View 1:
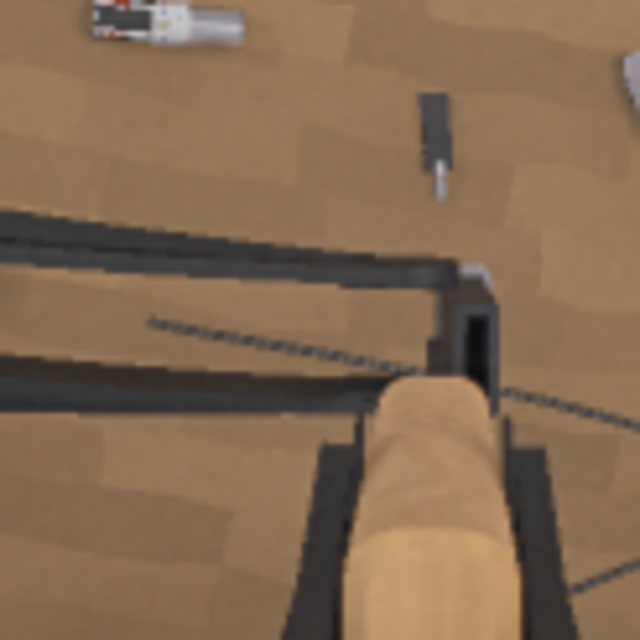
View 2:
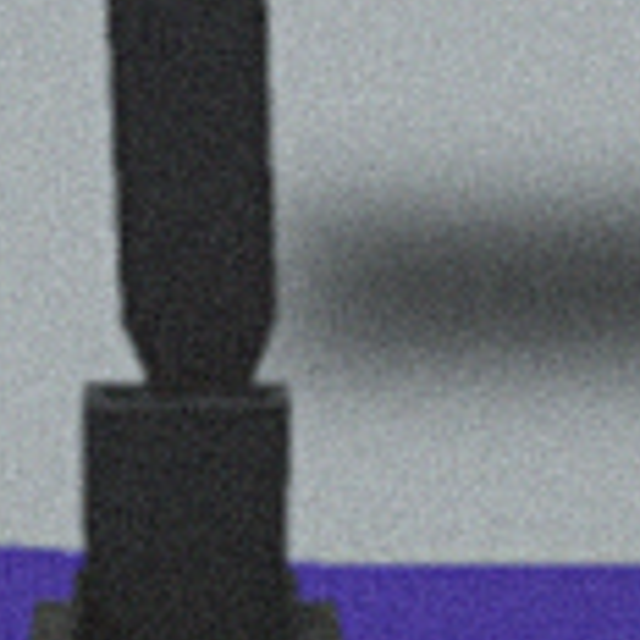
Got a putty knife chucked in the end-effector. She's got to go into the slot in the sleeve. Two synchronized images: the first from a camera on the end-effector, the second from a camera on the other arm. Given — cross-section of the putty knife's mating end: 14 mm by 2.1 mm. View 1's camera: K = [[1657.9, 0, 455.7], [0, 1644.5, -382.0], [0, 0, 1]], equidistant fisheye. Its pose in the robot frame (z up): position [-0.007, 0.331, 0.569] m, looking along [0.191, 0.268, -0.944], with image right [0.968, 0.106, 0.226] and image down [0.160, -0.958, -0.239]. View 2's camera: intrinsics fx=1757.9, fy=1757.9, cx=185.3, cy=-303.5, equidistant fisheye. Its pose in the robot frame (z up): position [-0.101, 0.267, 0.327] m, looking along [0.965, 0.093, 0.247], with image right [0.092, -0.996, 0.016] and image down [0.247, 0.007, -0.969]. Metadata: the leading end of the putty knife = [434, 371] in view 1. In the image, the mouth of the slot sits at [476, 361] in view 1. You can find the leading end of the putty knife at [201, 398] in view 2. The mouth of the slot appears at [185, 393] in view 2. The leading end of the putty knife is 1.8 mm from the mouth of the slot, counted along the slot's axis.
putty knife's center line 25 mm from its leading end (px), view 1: [433, 396]
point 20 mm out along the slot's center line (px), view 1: [485, 384]
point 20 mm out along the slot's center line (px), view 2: [185, 187]
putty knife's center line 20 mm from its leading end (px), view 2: [193, 185]
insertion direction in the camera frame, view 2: [0.00, 1.00, -0.08]
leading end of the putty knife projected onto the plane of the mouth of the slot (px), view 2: [201, 417]
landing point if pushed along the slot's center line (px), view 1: [433, 369]
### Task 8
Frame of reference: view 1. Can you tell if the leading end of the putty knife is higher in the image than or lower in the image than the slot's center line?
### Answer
lower
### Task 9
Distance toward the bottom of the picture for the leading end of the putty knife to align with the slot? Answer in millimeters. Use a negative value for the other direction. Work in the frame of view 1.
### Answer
-1
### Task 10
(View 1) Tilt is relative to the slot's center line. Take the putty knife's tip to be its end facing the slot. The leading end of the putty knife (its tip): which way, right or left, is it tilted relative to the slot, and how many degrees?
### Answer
Right, 3°
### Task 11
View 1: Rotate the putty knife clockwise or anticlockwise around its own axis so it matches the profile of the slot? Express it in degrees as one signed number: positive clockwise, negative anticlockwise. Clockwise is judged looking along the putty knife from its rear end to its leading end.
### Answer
0
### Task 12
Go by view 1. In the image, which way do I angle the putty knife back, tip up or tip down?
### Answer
Tip up
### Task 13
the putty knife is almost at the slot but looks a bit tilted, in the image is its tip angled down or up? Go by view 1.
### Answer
its tip is angled down.
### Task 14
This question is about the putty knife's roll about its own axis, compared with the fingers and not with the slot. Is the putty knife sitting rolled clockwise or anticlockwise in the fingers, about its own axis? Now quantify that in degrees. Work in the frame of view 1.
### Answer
0 degrees
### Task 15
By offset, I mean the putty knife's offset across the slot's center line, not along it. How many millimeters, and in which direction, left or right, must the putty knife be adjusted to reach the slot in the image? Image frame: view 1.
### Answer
7 mm, right
